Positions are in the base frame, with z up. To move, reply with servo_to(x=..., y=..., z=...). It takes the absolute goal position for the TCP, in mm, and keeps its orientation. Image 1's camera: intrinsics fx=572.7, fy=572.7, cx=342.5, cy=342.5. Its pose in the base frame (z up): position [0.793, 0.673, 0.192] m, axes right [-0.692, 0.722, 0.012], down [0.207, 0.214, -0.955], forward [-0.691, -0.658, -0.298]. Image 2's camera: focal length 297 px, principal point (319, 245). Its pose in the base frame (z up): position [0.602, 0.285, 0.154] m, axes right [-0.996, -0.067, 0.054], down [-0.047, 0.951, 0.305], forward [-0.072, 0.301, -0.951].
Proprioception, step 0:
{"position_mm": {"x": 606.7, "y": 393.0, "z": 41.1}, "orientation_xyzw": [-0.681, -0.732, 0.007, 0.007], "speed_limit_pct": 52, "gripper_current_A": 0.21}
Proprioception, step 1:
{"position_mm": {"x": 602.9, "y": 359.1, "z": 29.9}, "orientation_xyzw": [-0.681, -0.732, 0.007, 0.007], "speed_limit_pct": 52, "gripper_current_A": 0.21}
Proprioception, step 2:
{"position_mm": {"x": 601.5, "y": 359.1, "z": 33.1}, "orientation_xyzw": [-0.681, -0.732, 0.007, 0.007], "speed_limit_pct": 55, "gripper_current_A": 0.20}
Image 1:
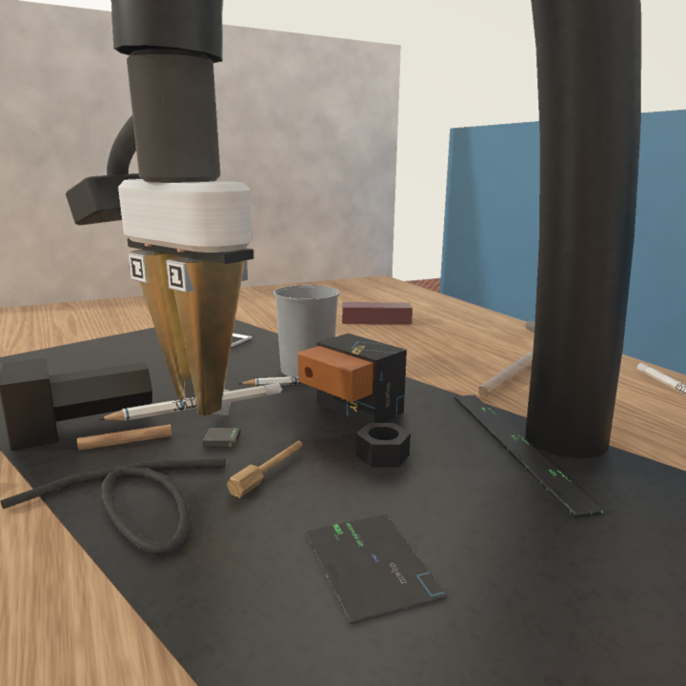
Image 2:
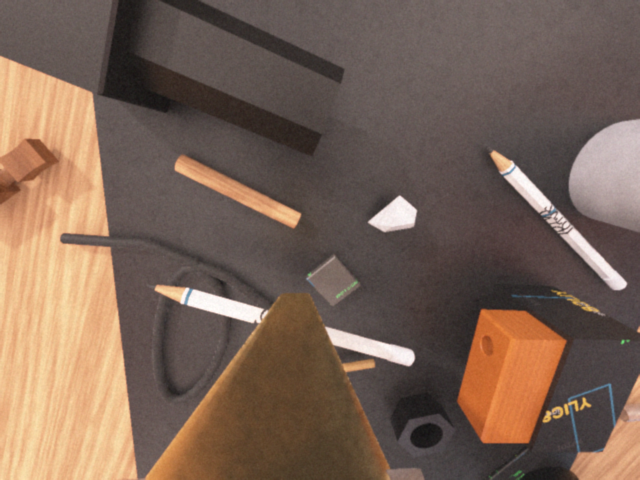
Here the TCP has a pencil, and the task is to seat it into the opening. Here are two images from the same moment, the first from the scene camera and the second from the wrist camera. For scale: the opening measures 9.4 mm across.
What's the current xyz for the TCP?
{"x": 601.5, "y": 359.1, "z": 33.1}
